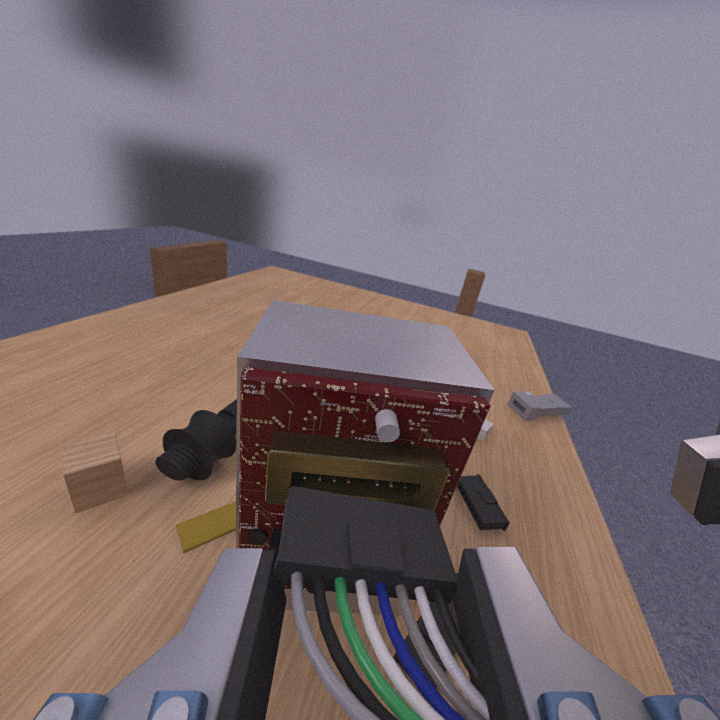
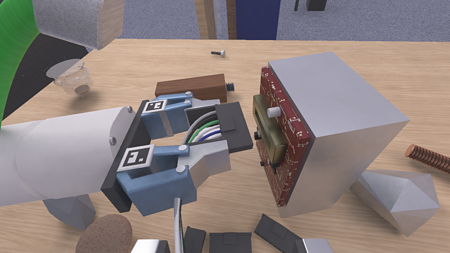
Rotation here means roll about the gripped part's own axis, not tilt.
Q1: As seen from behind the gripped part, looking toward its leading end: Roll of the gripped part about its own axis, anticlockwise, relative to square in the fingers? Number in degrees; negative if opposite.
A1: -20
